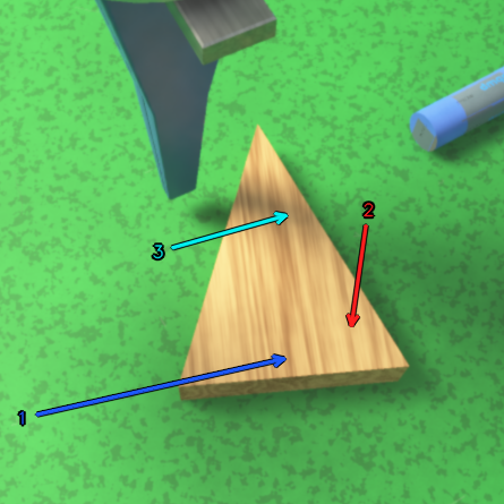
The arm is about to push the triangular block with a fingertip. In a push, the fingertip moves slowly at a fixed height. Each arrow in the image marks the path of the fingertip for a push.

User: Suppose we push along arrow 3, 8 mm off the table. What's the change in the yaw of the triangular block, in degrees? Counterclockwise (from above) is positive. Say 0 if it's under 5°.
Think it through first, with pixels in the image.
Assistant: The push goes from (172, 247) to (285, 215).
In the image, it goes mostly right.
The center of mass is at (278, 293).
The push's line passes above the center of mass.
Pushing right, above the center of mass, turns it clockwise.
Answer: -28
